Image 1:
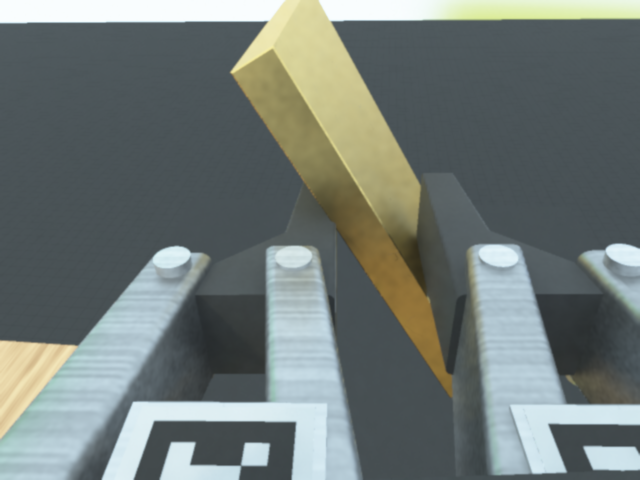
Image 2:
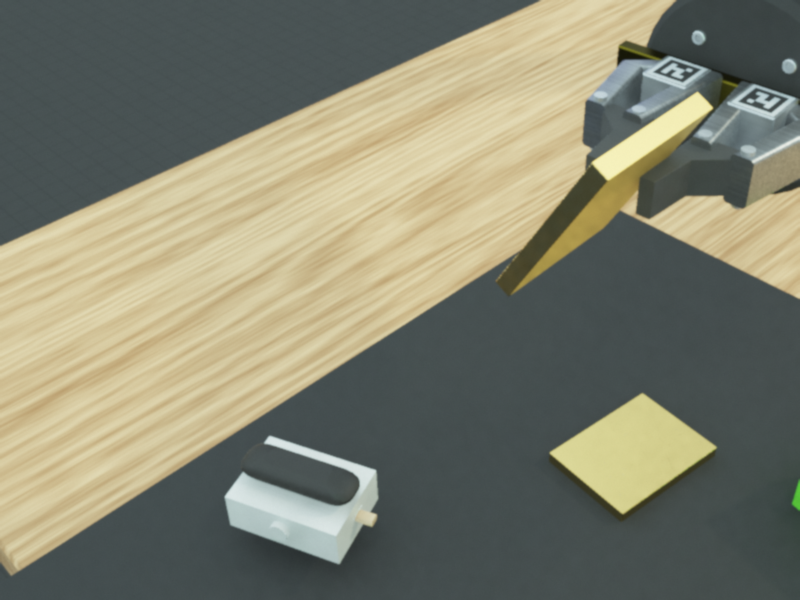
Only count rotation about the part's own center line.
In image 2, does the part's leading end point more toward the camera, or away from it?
Toward

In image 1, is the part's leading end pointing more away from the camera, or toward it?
Away

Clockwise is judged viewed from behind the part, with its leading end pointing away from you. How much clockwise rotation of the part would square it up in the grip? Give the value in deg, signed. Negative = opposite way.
29
